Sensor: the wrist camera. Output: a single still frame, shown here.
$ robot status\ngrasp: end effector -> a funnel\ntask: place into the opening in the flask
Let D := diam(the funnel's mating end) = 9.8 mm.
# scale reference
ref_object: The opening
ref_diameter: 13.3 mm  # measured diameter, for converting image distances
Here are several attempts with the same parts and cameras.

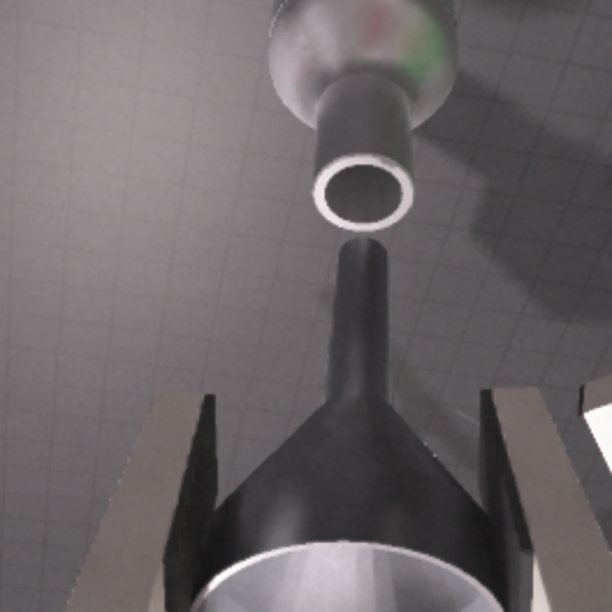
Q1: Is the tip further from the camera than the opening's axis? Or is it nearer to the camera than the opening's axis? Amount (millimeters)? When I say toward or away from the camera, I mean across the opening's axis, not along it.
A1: further, 2.7 mm
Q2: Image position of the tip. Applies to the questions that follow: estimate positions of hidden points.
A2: (363, 255)
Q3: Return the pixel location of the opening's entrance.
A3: (363, 194)
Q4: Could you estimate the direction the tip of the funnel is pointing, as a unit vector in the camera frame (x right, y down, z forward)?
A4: [0.01, -0.55, 0.84]
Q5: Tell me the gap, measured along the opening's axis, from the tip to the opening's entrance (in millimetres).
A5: 11.8 mm

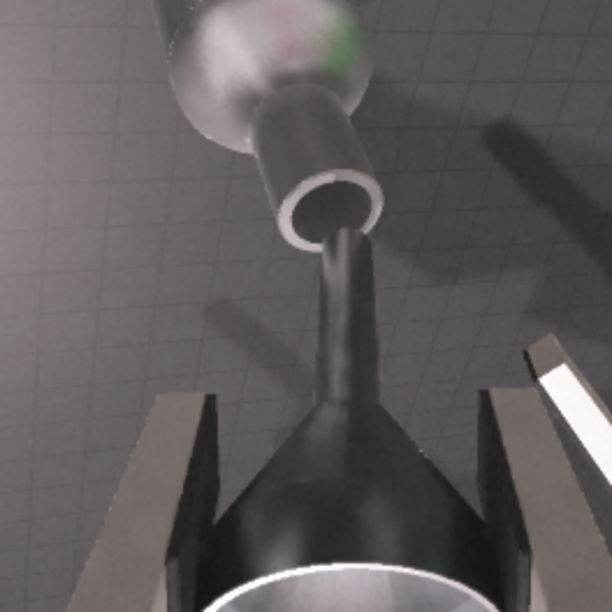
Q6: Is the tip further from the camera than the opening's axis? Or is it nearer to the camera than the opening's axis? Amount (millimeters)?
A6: further, 5.7 mm
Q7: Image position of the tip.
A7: (346, 246)
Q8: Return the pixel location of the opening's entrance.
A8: (332, 213)
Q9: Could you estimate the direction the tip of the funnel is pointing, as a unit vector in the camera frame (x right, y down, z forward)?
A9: [-0.03, -0.60, 0.80]
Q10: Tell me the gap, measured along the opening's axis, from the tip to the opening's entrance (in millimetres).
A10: 2.4 mm

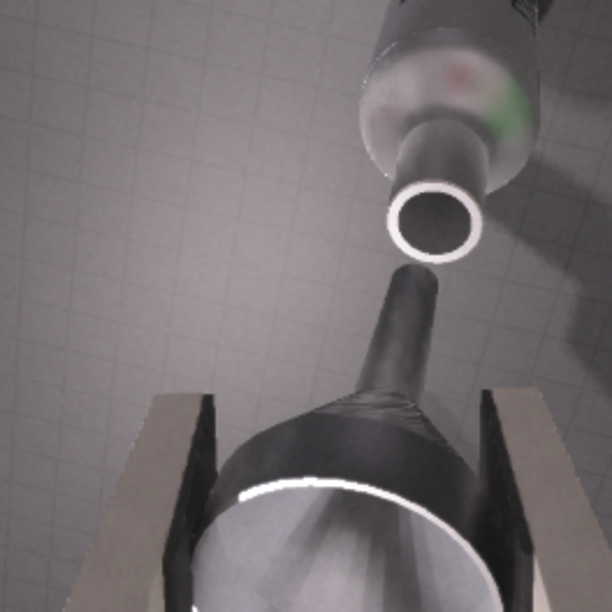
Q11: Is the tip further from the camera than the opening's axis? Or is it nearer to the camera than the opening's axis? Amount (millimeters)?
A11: further, 1.8 mm
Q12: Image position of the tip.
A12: (414, 284)
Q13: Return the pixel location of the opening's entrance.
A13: (434, 223)
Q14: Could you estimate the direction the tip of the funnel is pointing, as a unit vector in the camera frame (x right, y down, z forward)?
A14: [0.16, -0.40, 0.90]
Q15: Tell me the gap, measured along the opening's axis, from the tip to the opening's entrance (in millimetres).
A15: 16.2 mm

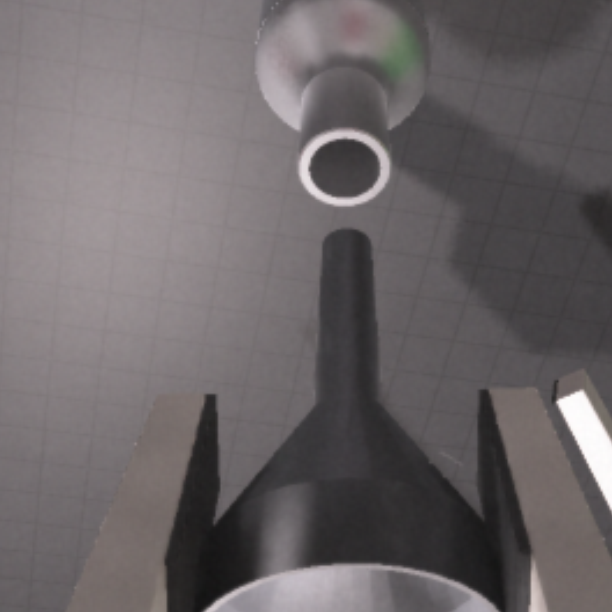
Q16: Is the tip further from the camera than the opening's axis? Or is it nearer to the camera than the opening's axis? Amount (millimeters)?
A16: nearer, 3.9 mm
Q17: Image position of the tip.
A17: (346, 246)
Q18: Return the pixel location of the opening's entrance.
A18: (344, 168)
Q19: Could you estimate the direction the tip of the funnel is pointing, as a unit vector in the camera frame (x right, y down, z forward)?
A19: [-0.03, -0.60, 0.80]
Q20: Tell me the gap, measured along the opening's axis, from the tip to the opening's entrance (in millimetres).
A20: 28.0 mm

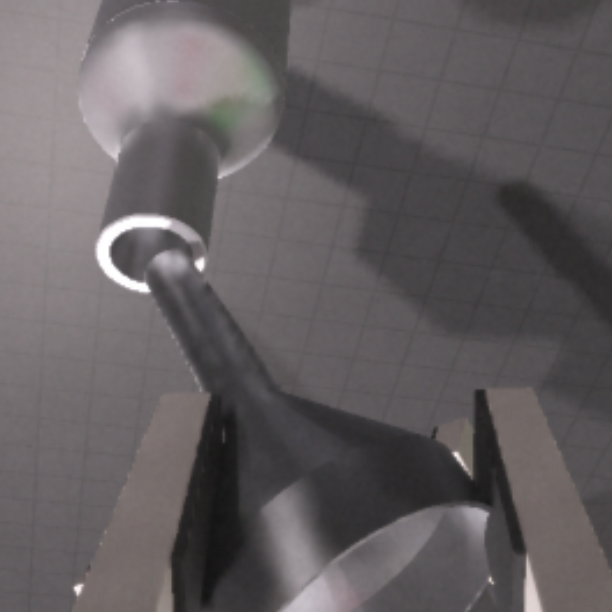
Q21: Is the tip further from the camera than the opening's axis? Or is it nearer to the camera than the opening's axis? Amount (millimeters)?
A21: further, 0.2 mm
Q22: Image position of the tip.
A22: (167, 269)
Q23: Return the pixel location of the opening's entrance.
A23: (151, 256)
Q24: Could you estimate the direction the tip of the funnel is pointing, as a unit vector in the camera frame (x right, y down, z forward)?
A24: [-0.52, -0.52, 0.68]
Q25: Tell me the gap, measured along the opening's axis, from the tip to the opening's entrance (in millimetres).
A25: 2.1 mm

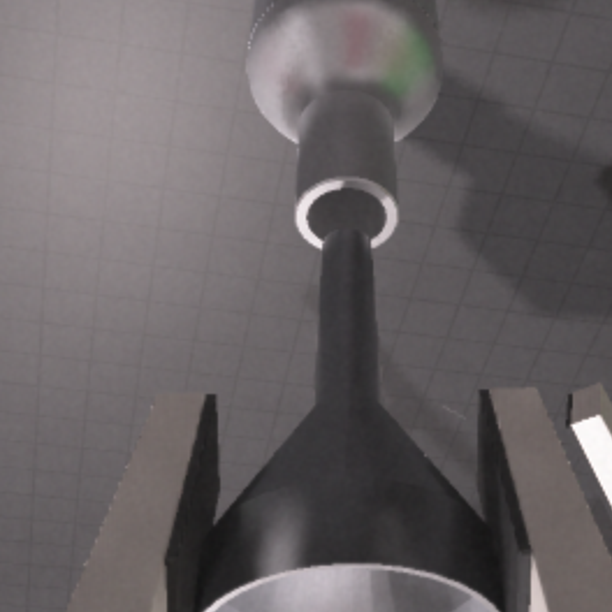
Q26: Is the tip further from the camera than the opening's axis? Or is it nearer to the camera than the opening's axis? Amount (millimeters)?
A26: 0.0 mm
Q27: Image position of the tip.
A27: (346, 246)
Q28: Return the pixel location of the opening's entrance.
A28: (346, 218)
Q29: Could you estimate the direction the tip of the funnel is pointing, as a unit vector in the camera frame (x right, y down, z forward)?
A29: [-0.03, -0.60, 0.80]
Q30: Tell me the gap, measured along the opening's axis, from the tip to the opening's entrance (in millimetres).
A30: 6.4 mm
